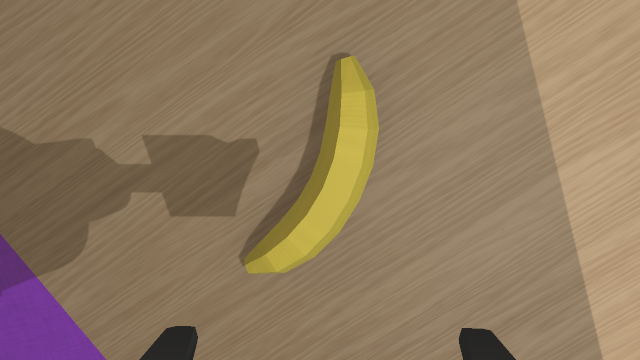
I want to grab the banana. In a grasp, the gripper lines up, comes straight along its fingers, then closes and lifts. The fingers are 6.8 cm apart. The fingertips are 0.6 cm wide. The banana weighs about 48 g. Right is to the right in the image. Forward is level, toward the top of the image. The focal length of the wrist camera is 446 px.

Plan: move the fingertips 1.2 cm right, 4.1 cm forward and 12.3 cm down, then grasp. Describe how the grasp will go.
It's held firmly, and lifts cleanly.

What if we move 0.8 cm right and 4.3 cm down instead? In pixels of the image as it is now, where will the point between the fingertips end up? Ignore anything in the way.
[349, 268]

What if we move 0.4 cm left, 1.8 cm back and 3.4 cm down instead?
[316, 327]

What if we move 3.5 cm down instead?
[327, 277]

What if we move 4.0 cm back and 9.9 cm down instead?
[327, 299]

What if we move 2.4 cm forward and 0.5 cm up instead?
[327, 249]
